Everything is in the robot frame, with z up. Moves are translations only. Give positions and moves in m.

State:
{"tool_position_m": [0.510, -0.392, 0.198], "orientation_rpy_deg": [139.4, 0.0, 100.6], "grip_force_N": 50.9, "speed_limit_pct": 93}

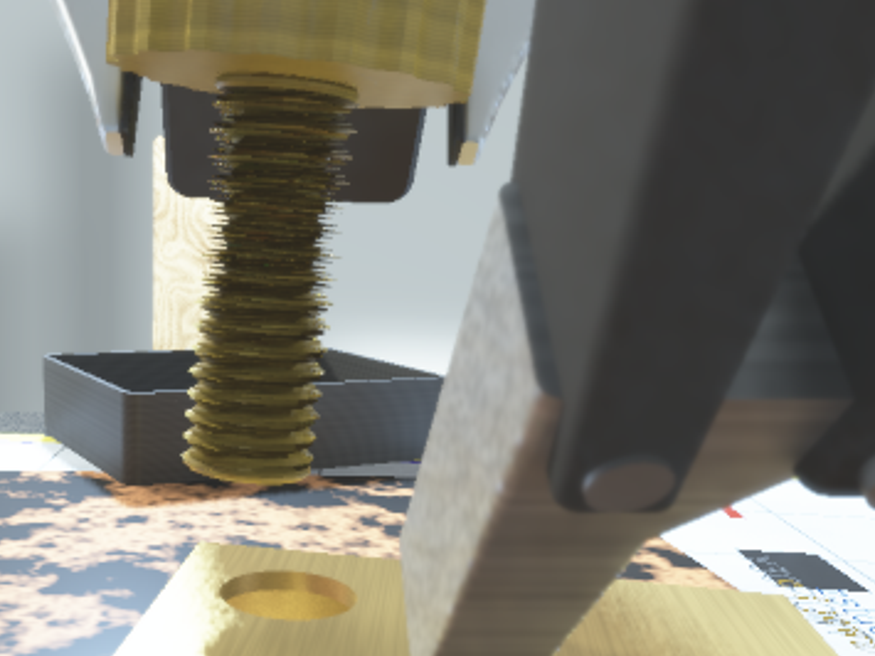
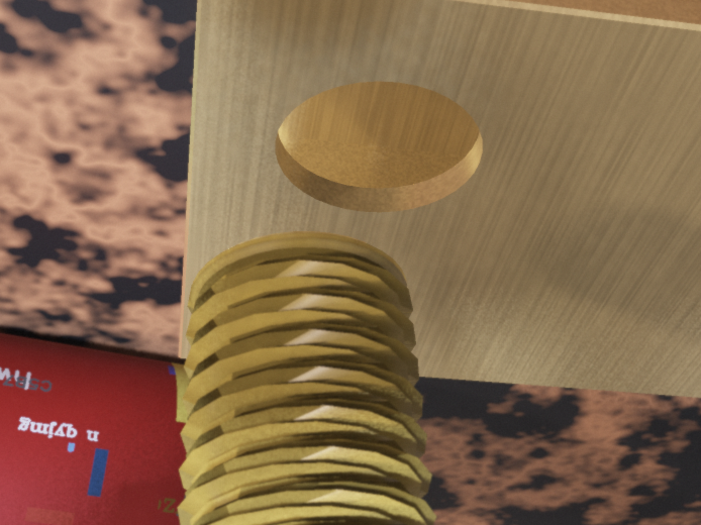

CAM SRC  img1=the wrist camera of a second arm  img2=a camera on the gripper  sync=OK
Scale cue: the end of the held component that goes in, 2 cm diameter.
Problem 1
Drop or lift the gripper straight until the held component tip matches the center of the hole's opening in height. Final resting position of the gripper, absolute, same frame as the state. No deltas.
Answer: [0.510, -0.392, 0.179]
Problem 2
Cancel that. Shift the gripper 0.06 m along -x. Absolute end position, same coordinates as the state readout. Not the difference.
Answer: [0.450, -0.392, 0.198]
